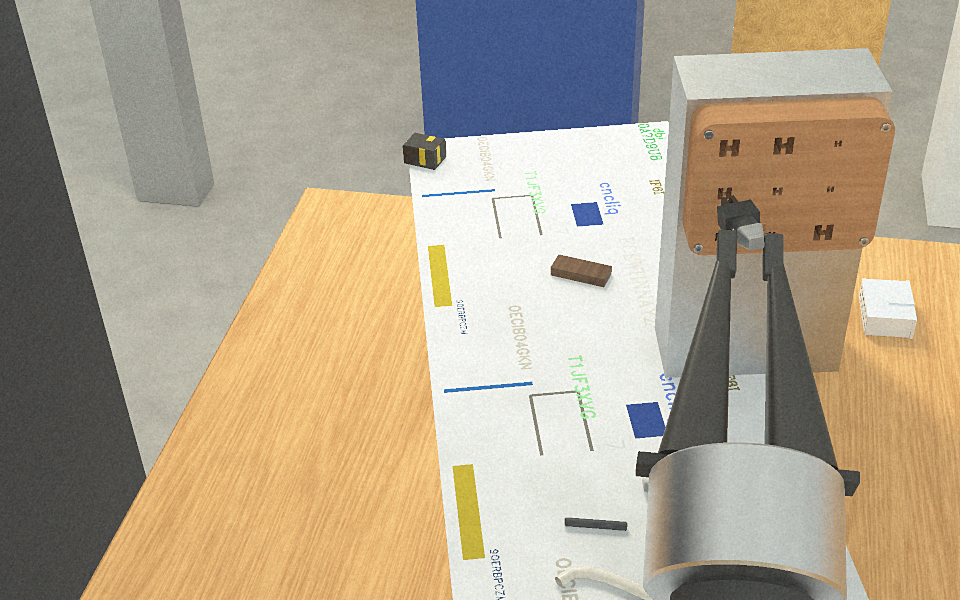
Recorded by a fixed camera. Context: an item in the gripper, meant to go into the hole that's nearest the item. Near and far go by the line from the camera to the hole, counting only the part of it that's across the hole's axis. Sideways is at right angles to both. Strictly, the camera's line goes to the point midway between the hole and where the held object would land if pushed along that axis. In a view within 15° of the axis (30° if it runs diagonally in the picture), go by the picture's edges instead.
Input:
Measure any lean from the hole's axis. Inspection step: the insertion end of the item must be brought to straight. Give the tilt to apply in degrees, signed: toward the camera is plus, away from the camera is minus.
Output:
5°

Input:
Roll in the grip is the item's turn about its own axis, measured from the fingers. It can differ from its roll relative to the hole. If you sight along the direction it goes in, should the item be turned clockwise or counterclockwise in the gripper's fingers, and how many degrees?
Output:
Clockwise, 10 degrees

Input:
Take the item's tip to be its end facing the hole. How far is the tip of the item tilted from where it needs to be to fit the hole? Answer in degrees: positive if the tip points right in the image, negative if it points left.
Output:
-9°

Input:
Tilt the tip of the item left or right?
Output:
Right

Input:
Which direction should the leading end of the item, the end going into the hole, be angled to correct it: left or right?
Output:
right
